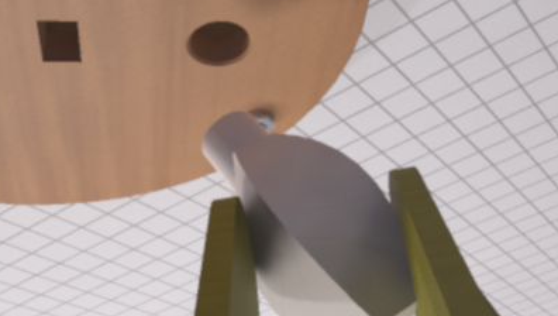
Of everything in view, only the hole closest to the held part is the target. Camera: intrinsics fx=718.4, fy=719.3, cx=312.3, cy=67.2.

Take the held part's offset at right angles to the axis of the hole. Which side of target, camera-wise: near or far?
Far.
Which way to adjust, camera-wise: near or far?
Near.
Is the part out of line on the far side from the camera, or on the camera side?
On the far side from the camera, 1.5 mm.
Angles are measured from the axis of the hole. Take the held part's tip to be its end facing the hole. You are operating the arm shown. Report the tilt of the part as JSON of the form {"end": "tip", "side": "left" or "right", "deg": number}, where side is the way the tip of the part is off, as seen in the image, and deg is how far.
{"end": "tip", "side": "left", "deg": 28}
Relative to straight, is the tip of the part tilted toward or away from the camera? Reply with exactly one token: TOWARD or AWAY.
AWAY
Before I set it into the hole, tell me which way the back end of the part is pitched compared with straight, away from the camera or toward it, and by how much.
Toward the camera by 5°
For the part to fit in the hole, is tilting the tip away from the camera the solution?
No
